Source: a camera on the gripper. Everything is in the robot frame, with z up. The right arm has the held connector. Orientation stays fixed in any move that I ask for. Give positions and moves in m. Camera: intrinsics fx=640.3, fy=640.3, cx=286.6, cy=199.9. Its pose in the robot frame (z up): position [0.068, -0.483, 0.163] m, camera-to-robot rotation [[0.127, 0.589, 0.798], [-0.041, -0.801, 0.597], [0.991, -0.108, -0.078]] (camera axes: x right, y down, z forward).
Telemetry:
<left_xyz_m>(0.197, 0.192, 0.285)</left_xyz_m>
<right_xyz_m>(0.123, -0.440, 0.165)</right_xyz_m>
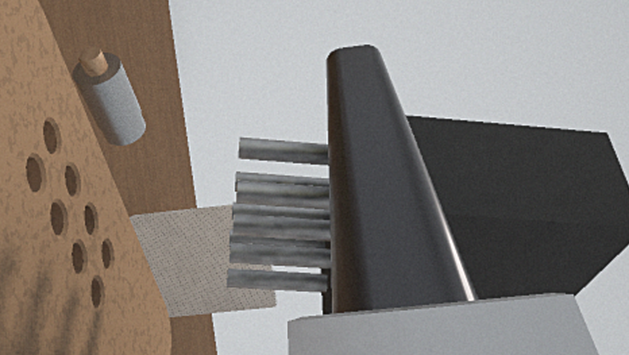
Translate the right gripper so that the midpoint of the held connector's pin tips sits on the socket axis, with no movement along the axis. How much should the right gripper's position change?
(-0.005, -0.002, 0.000)
